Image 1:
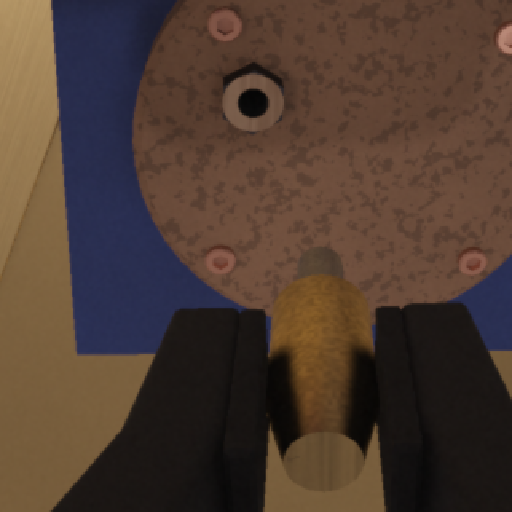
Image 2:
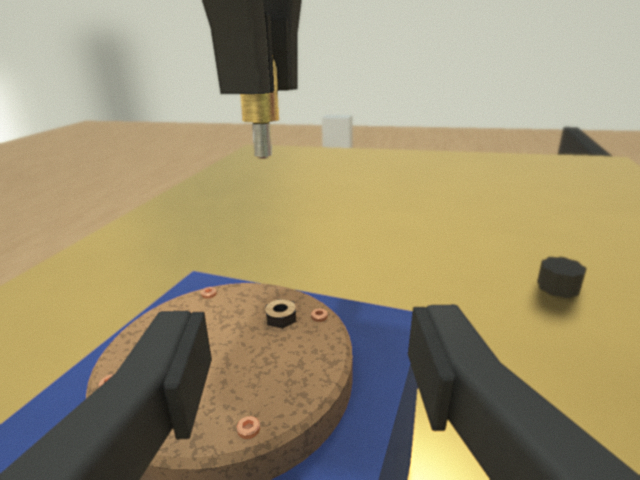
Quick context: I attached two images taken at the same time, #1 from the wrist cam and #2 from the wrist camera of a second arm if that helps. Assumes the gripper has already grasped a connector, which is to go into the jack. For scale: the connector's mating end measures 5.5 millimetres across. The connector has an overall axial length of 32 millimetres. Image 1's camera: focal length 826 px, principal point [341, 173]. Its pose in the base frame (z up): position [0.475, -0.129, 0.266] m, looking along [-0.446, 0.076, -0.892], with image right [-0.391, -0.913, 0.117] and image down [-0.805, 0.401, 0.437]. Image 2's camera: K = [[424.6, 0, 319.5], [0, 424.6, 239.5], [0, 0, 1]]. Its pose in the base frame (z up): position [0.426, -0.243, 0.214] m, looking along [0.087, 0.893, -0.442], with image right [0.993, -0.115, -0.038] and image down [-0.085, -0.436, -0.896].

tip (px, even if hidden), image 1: [320, 262]
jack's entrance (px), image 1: [253, 103]
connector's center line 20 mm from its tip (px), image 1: [322, 369]
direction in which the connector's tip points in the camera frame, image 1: [-0.03, -0.45, 0.89]
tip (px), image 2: [263, 157]
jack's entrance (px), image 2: [280, 308]
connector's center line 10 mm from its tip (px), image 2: [261, 124]
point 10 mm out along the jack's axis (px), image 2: [278, 286]
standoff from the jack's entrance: 60.9 mm
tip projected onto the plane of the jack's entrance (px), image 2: [279, 319]
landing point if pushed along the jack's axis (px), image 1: [289, 90]

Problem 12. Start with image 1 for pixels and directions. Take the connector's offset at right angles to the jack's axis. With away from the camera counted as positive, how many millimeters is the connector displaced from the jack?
-1.8 mm

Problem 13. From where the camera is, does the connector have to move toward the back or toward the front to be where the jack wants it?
back

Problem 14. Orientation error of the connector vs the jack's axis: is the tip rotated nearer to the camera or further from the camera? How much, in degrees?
0 deg

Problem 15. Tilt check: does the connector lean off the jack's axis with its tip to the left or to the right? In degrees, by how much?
5 deg right

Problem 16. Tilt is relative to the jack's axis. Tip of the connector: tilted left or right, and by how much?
Right by 5°
